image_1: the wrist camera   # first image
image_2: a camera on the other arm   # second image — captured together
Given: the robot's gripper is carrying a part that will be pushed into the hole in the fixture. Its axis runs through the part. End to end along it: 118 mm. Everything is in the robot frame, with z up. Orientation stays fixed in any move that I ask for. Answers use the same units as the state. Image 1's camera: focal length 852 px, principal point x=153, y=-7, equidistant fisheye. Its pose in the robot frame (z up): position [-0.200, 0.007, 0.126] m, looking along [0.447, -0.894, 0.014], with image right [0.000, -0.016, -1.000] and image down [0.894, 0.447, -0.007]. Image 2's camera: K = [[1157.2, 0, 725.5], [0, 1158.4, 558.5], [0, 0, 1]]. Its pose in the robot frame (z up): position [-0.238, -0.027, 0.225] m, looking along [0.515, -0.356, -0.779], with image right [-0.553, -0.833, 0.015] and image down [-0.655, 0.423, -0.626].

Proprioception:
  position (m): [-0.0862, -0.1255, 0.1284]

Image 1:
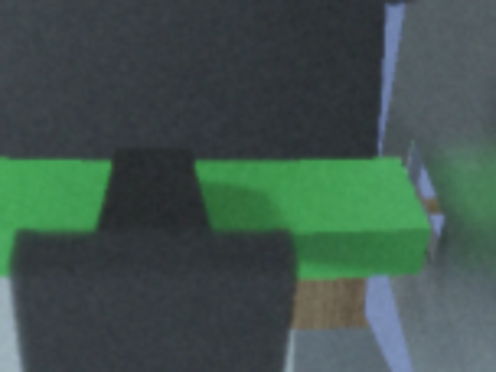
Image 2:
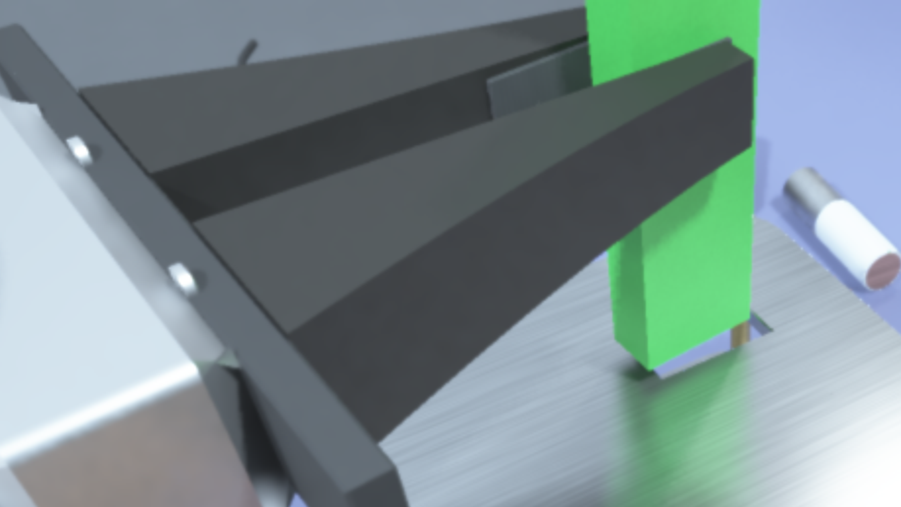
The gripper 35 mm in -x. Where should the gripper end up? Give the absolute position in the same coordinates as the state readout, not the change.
[-0.1212, -0.1255, 0.1284]
